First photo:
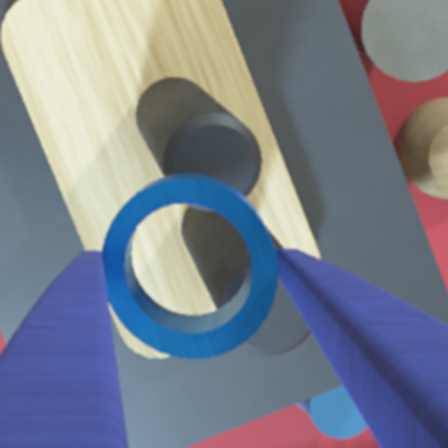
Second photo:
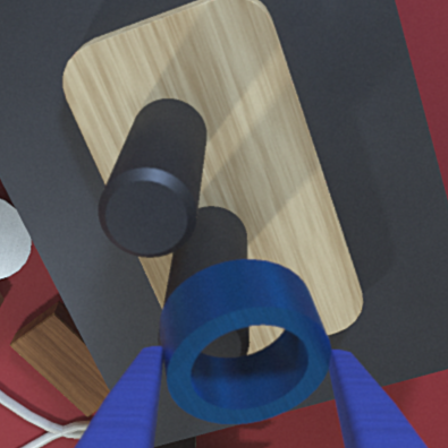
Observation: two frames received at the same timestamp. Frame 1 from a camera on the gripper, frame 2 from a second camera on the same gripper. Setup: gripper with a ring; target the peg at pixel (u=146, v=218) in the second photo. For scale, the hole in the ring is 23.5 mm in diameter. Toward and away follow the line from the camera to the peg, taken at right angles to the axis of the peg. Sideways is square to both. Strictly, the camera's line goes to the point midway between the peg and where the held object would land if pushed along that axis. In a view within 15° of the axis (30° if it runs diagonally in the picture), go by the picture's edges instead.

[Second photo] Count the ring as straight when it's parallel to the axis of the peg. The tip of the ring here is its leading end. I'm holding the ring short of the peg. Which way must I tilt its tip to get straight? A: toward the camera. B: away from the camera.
B

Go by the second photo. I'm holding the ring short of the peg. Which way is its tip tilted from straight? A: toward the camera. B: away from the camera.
A

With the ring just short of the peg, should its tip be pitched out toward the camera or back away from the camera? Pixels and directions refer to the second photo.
Back away from the camera

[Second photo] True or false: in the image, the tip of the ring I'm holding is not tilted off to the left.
False

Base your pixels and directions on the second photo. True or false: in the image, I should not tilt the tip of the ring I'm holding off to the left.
True

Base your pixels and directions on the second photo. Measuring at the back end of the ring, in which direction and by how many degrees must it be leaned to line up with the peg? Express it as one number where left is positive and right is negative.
+12.5°

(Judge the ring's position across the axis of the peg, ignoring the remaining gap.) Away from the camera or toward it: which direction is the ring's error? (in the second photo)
Away from the camera.

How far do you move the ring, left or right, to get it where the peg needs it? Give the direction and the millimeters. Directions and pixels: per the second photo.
22 mm left
